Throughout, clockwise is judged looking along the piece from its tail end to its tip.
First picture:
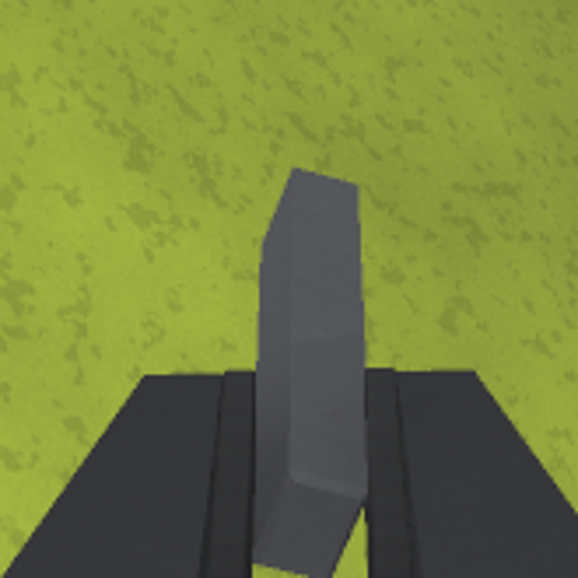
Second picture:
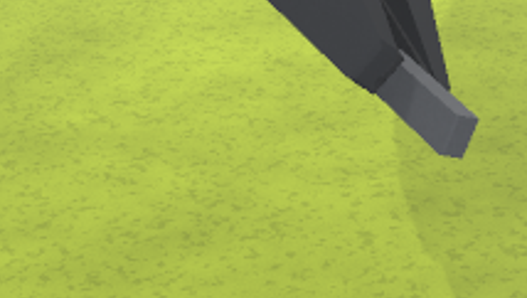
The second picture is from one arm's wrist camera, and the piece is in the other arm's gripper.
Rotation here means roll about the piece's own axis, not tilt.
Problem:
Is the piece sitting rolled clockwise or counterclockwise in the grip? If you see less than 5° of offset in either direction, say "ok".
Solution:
Clockwise
